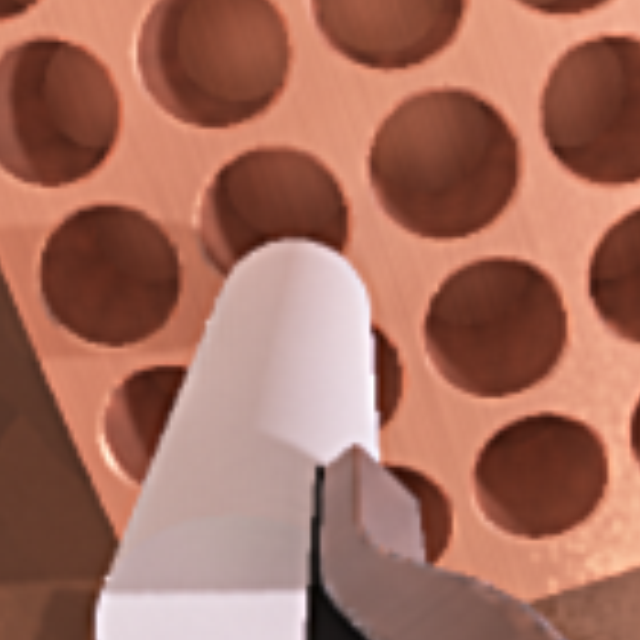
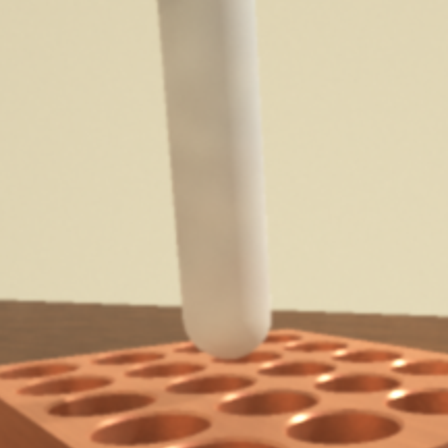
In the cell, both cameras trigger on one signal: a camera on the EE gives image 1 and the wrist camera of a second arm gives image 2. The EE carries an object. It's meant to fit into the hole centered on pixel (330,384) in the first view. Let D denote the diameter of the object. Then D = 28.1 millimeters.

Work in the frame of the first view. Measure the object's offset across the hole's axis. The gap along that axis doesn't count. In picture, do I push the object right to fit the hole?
Yes
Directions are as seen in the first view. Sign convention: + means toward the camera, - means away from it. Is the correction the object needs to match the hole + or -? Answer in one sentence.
The correction is -.
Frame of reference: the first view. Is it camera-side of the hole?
Yes.
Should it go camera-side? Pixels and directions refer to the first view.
No.
